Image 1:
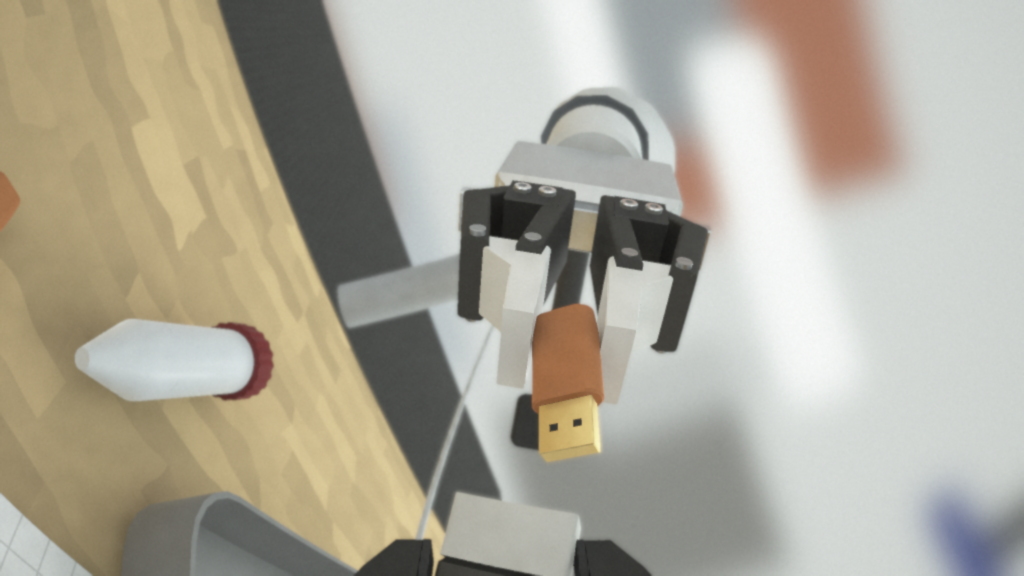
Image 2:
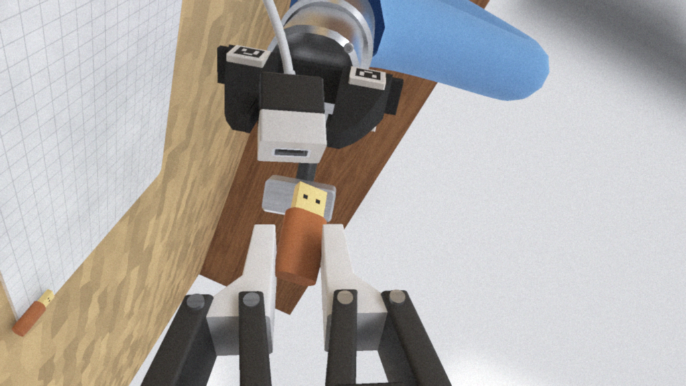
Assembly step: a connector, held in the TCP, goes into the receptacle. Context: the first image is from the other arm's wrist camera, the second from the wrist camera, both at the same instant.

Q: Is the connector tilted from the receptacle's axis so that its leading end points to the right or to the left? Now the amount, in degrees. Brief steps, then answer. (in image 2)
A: Leading end at (311, 188)
30 mm back along its center line: (298, 260)
If it were straight, that would be at (314, 266)
The difference has a component of 15.8 px to the left
At about 2.82 px/mm, that's 15.8 / 2.82 = 5.6 mm
Its rear end leans asin(5.6 / 30) = 11° that way, so its leading end points to the right
=> right, 11°
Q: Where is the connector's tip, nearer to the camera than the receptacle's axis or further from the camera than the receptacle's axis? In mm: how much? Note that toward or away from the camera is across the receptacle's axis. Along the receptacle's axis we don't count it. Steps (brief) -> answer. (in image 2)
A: Image 2: leading end at (311, 188), receptacle at (291, 152)
Image 1: leading end at (569, 453), receptacle at (521, 512)
Let g be the gap along the axis, d the offset away from image 2's camera, and s the offset to the right in image 2
s ≈ 7.3 mm
In image 2 it looks 14.0 mm out along the axis: 0.9 g + 0.44 d - 0.01 s = 14.0
In image 1 it looks 13.9 mm out along the axis: 0.98 g + 0.18 d = 13.9
Solving: g = 13.3 mm, d = 4.8 mm
=> further, 4.8 mm
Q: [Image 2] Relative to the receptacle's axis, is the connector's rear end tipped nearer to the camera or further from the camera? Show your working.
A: If it were straight, the connector would be seen about 69° from end-on
It's seen about 58° from end-on
Its rear end leans 69 - 58 = 11° nearer to the camera, so its leading end points further from the camera
=> nearer
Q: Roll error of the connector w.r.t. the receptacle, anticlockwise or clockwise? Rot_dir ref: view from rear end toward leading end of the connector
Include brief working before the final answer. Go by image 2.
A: Across its leading end, its midline runs from (297, 183) to (324, 194)
Matched to the receptacle, that would run from (296, 185) to (326, 192)
So it's rolled about 17° clockwise
=> clockwise
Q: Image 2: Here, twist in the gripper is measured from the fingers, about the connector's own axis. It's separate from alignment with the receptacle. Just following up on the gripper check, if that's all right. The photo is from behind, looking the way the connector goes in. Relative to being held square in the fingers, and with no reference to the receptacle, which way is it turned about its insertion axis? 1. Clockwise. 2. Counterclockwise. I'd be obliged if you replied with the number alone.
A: 1
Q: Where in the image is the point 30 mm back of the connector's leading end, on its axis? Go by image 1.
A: (565, 339)
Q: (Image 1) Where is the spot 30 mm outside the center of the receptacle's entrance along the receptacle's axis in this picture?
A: (549, 383)
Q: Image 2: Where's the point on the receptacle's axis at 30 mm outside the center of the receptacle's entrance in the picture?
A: (292, 227)
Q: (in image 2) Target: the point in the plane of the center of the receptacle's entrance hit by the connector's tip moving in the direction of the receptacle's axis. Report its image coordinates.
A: (310, 157)
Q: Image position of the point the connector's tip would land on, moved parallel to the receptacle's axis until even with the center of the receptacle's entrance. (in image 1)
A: (557, 515)
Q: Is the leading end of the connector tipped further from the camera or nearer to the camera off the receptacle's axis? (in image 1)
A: nearer
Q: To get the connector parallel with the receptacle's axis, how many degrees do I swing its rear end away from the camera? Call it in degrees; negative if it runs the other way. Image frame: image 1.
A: -11
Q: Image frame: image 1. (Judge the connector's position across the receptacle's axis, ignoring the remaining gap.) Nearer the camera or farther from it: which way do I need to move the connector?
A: Farther from it.
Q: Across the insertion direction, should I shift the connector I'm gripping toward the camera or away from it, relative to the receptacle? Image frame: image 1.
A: I should shift it away from the camera.
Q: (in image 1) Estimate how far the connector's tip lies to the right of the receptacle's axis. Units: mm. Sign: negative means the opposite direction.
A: +7.4
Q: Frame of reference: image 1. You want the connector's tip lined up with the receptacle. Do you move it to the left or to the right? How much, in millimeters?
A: left, 7.4 mm
